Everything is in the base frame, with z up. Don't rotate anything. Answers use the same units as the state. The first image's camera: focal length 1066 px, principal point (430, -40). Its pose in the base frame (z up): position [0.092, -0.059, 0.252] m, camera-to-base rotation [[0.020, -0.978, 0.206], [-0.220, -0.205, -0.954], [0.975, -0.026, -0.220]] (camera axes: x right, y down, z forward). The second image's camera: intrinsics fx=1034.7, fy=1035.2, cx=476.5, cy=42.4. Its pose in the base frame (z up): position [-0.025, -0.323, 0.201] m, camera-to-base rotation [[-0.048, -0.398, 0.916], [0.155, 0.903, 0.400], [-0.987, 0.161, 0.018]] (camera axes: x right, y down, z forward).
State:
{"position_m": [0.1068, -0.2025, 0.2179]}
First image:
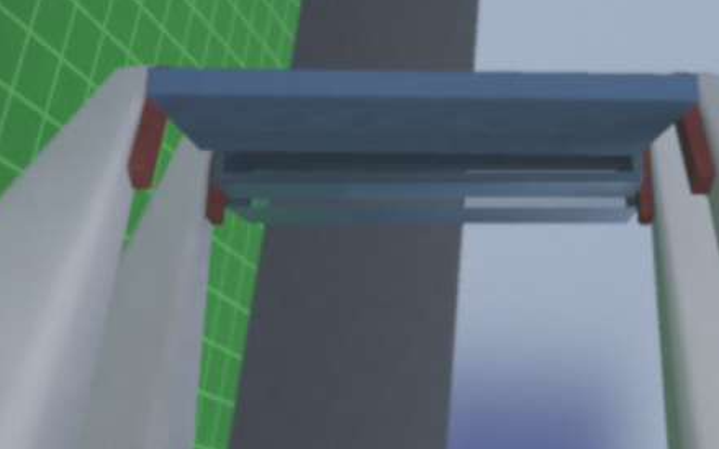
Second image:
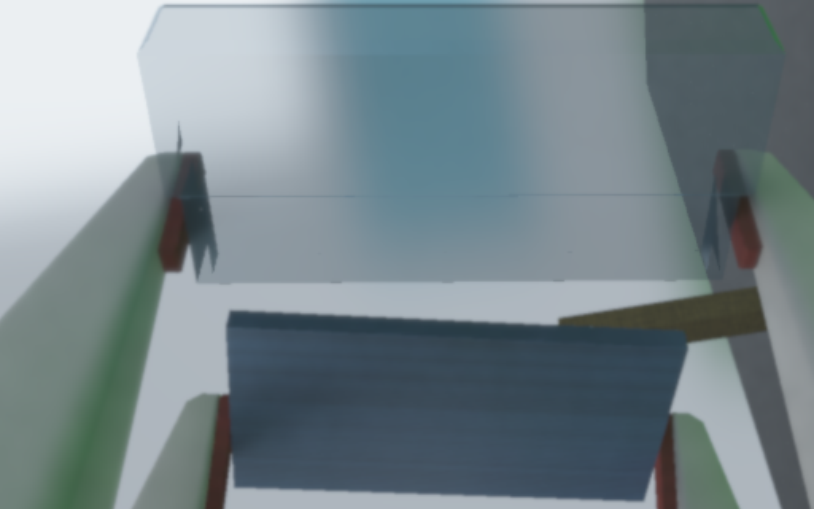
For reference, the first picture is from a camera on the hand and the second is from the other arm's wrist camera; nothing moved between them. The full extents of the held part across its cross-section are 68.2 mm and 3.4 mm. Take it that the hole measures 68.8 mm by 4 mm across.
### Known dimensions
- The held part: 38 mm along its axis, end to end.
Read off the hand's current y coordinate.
-0.2025
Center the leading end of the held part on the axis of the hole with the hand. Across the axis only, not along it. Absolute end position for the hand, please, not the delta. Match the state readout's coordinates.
[0.1068, -0.2025, 0.2179]
